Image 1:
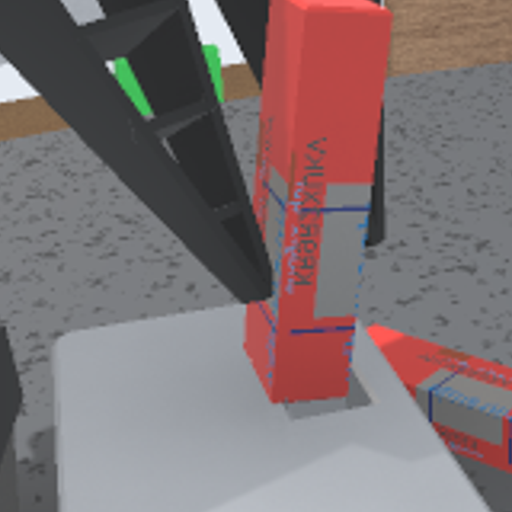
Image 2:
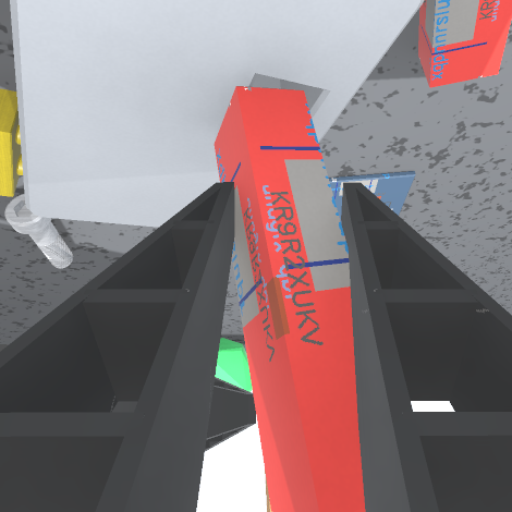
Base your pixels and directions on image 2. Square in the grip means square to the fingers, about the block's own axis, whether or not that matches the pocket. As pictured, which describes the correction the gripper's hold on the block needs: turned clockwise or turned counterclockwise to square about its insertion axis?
It needs to be turned counterclockwise.
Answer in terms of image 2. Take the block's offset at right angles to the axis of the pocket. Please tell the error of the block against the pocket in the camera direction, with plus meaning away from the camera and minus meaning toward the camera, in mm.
-3.0 mm
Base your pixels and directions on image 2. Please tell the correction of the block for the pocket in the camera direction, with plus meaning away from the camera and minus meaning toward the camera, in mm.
+3.0 mm
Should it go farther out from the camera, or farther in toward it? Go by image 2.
Farther out from the camera, 3.0 mm.
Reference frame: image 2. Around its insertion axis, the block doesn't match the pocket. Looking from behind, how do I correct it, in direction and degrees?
Clockwise by 3°
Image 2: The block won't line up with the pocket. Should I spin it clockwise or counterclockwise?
Spin it 3° clockwise.
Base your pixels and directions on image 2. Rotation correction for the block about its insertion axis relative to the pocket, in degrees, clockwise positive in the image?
+3
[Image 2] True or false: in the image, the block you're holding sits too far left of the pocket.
True
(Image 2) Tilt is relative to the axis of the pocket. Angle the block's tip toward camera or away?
away
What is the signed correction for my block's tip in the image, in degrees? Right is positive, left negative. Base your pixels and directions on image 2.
7°
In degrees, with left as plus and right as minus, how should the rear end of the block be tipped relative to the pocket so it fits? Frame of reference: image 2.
+7°
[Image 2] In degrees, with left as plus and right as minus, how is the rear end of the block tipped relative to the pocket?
-7°
